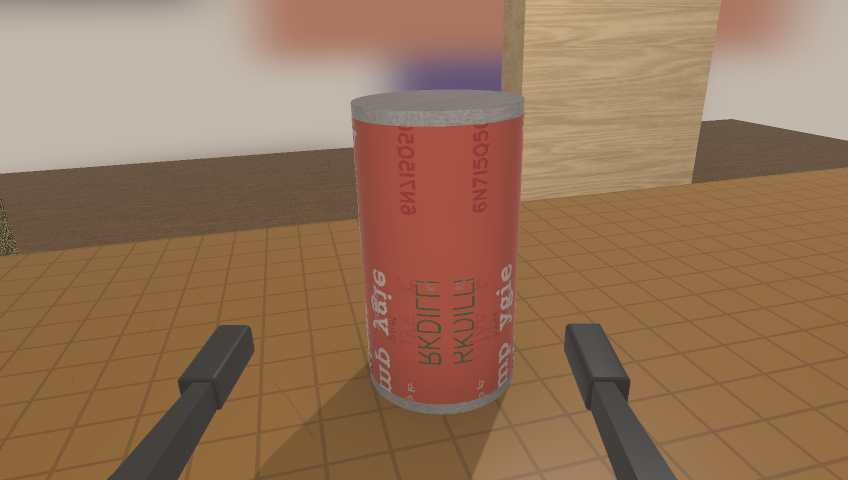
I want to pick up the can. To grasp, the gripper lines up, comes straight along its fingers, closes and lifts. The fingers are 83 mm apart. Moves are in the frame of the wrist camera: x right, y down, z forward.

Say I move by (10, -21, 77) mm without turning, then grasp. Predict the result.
It's held firmly, and lifts cleanly.

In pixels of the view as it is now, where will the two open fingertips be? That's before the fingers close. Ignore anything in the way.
(337, 253) and (538, 251)

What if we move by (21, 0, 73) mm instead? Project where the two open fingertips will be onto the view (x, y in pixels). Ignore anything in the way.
(362, 305) and (568, 304)

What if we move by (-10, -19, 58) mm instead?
(274, 261) and (495, 258)

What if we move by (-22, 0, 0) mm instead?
(172, 338) and (481, 337)

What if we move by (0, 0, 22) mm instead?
(276, 325) and (544, 324)
